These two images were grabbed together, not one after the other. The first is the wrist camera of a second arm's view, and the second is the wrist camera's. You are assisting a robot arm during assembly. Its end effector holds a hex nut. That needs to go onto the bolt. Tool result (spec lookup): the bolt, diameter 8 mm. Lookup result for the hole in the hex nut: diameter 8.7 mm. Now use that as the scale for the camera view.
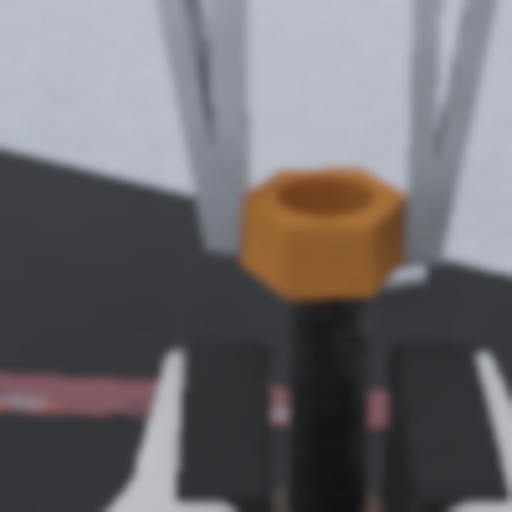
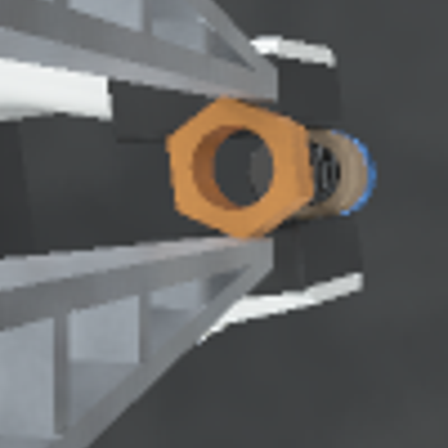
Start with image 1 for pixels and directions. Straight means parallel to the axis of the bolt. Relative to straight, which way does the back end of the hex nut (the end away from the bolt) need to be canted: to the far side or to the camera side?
Far side
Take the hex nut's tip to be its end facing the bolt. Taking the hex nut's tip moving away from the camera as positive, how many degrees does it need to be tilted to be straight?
-7°
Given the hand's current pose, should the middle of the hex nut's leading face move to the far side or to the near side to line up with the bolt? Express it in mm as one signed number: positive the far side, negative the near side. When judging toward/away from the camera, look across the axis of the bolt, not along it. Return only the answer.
+3.0
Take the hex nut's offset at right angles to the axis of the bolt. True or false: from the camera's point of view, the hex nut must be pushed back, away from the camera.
True
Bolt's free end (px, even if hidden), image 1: (330, 277)
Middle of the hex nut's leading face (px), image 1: (324, 265)
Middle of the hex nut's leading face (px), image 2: (252, 168)
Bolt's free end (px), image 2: (283, 172)
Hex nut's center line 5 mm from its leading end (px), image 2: (238, 168)
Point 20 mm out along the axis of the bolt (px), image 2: (252, 171)
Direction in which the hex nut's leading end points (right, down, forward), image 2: [0.10, -0.10, 0.99]
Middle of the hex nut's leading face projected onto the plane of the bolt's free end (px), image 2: (255, 168)
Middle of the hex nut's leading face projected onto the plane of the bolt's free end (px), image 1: (324, 288)
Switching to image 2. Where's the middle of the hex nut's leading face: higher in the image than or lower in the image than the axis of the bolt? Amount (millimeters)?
Higher, 0.4 mm
